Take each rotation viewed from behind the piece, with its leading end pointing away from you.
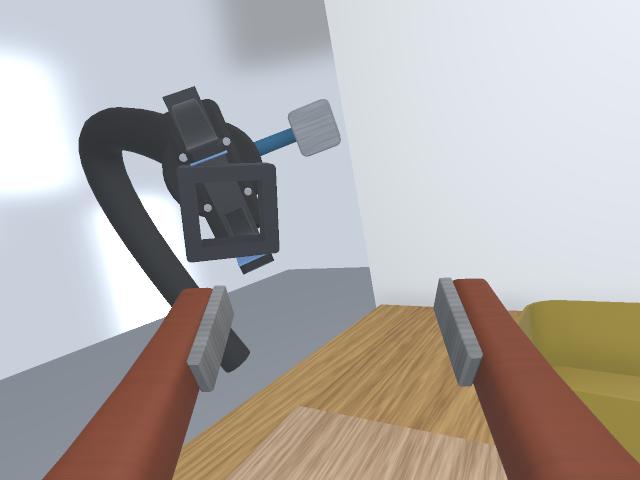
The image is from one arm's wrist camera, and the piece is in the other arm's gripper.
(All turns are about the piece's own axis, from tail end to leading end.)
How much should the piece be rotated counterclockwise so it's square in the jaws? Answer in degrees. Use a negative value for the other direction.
-19
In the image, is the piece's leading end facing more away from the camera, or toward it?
Toward
